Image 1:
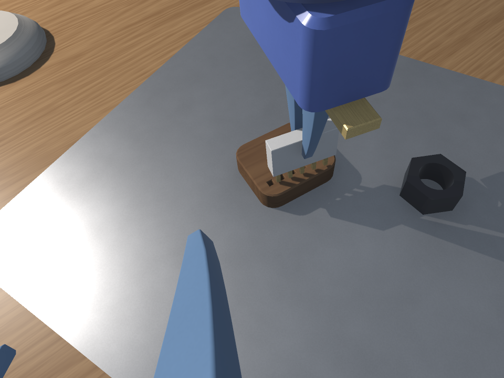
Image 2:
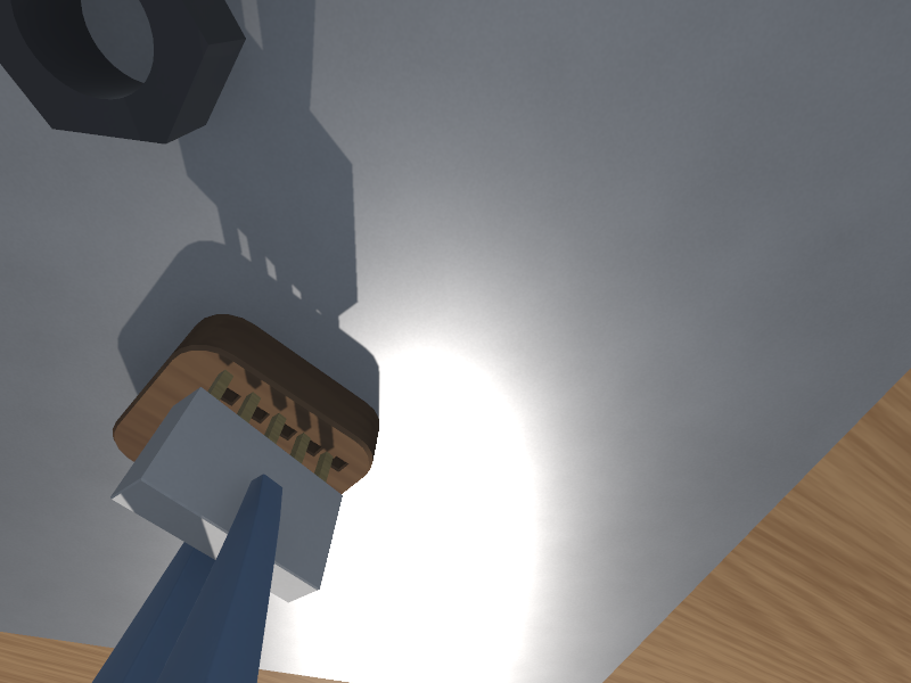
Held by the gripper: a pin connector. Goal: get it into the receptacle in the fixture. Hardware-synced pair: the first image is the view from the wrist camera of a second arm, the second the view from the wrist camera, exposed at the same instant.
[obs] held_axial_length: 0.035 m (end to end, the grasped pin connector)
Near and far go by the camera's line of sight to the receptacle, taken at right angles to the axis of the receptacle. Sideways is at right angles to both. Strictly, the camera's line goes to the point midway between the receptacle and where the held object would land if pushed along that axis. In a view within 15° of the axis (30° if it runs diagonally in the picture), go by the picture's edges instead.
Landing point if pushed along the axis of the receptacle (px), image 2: [281, 413]
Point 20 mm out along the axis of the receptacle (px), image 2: [259, 495]
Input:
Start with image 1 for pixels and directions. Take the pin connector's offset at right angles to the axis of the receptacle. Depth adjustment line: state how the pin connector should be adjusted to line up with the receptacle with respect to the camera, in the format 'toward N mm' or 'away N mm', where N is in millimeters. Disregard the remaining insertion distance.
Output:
away 1 mm
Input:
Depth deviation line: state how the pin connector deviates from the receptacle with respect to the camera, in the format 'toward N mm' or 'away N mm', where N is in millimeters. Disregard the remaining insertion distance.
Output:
toward 1 mm
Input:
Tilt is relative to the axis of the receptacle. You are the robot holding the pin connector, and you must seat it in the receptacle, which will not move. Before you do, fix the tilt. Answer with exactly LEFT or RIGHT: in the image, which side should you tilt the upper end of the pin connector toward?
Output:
RIGHT
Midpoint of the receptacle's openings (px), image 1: [292, 171]
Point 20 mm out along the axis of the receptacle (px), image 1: [293, 151]
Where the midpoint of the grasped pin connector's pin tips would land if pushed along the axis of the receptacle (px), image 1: [301, 173]
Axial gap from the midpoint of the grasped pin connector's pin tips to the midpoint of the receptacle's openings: 2 mm
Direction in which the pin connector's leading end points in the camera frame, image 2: [0.02, -0.58, 0.81]
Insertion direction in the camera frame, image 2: [0.00, -0.55, 0.83]
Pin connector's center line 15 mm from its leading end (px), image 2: [258, 466]
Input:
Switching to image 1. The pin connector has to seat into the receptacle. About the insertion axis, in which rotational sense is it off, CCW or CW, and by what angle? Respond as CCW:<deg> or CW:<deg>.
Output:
CW:9
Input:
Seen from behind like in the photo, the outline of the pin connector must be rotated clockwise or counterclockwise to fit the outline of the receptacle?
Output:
counterclockwise
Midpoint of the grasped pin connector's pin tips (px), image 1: [301, 172]
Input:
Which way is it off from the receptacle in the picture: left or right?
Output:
Right
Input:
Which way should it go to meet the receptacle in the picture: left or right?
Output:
Left
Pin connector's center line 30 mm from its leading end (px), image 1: [302, 139]
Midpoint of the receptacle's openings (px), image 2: [285, 431]
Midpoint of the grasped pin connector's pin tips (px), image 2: [279, 417]
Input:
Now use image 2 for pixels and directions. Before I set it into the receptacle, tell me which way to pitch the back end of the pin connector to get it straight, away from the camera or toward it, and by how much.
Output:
Toward the camera by 2°
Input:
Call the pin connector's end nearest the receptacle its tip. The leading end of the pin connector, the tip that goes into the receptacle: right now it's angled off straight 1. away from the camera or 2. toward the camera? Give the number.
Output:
2
